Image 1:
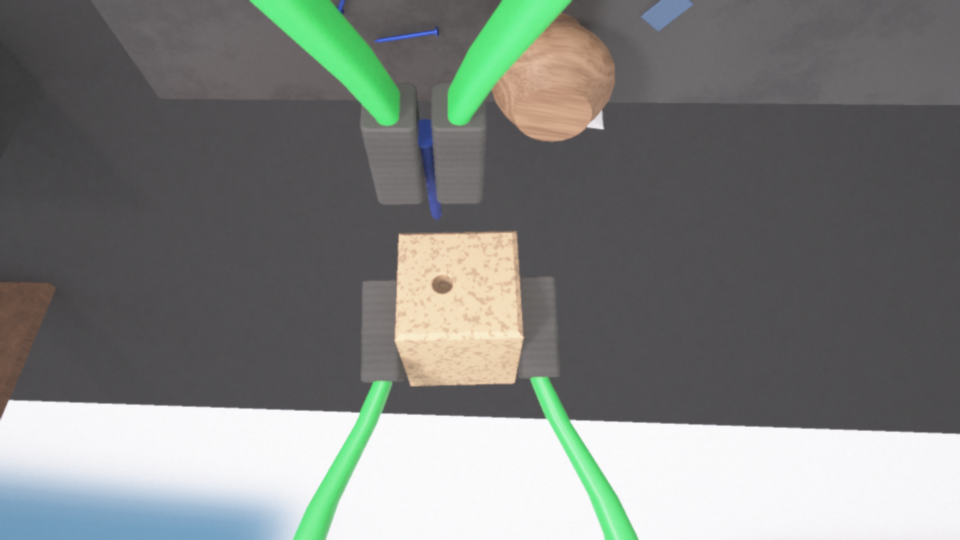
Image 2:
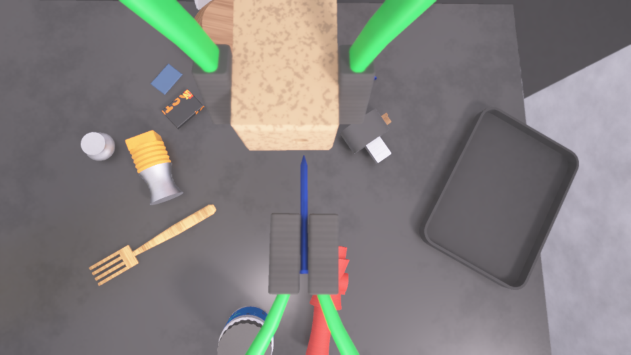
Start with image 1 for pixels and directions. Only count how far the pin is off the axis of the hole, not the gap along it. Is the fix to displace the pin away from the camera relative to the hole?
No
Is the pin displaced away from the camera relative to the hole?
Yes
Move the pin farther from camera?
No
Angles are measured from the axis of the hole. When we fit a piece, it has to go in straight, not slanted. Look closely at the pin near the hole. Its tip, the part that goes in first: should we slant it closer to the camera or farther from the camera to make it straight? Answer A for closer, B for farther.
A
